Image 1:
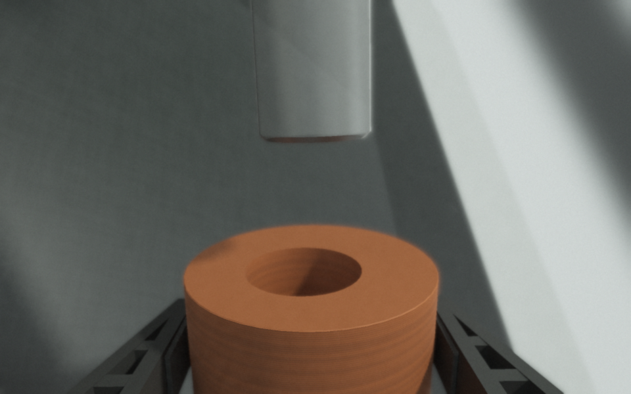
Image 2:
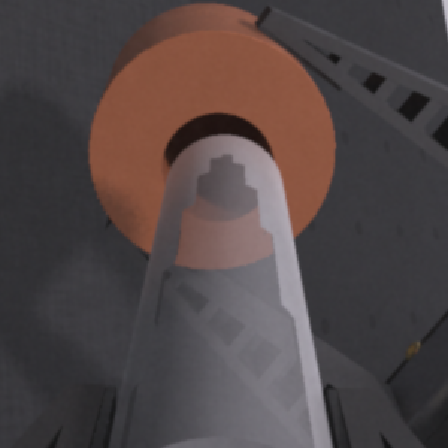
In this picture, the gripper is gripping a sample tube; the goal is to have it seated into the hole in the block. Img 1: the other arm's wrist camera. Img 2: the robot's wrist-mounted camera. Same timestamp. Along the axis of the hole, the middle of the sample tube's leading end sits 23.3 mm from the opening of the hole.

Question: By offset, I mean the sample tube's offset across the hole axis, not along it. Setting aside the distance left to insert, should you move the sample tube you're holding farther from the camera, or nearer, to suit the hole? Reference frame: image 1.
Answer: Nearer
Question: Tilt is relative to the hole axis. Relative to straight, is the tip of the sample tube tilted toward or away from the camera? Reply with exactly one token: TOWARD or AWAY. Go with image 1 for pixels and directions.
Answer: TOWARD
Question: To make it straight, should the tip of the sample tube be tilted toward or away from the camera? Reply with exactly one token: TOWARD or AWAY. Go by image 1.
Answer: AWAY
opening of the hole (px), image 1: [303, 268]
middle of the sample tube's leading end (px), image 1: [314, 138]
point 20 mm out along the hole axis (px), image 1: [301, 158]
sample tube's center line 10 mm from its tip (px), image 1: [312, 77]
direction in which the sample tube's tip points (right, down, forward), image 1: [0.03, 0.98, 0.22]
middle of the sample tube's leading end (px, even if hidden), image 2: [224, 190]
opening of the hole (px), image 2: [218, 168]
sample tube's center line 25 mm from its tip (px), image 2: [223, 242]
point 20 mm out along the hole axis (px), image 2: [222, 200]
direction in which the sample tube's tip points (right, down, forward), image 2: [0.00, -0.27, 0.96]
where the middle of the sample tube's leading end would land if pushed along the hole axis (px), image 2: [219, 154]
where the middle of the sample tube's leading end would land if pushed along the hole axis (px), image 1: [315, 265]
